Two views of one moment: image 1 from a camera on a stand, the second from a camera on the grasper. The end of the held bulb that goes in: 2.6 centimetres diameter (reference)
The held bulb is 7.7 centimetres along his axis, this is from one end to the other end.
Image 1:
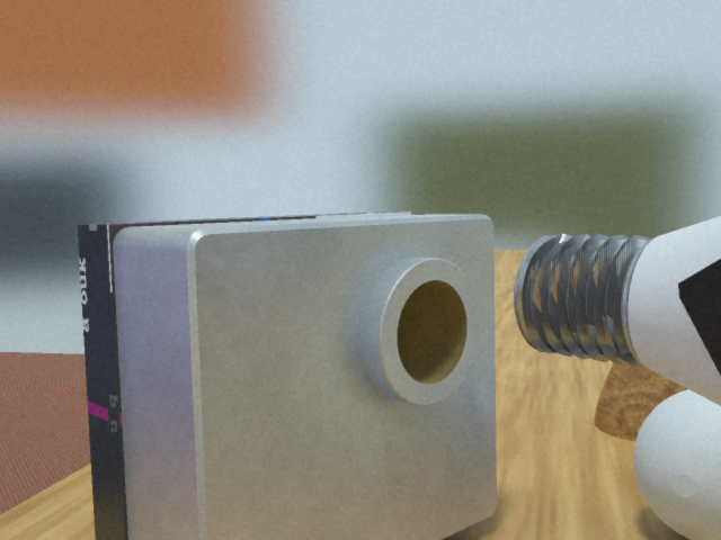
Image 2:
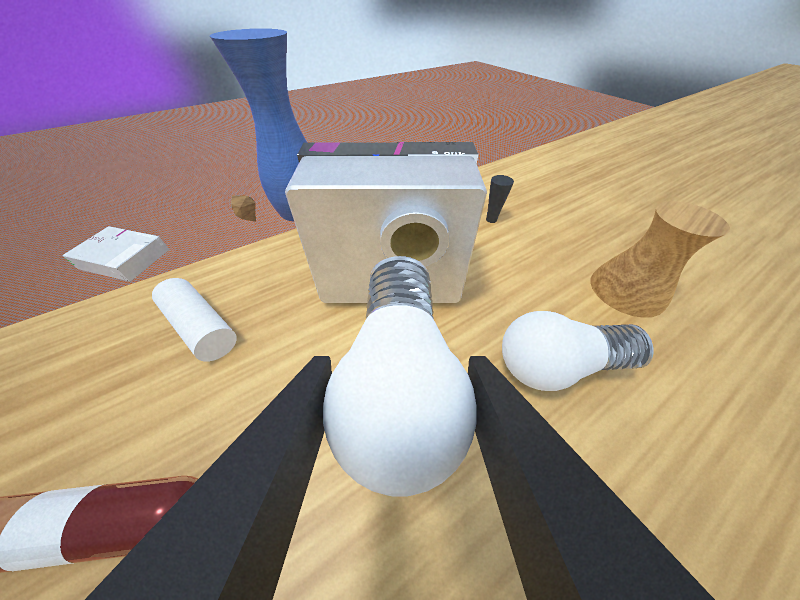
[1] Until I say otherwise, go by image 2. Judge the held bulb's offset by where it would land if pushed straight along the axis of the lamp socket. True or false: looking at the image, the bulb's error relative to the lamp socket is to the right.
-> False
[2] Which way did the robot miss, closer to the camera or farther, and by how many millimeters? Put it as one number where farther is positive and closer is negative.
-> -14.2 mm
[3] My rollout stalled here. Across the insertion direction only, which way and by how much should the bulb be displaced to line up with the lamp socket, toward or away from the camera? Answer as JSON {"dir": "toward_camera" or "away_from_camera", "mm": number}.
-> {"dir": "away_from_camera", "mm": 14.2}
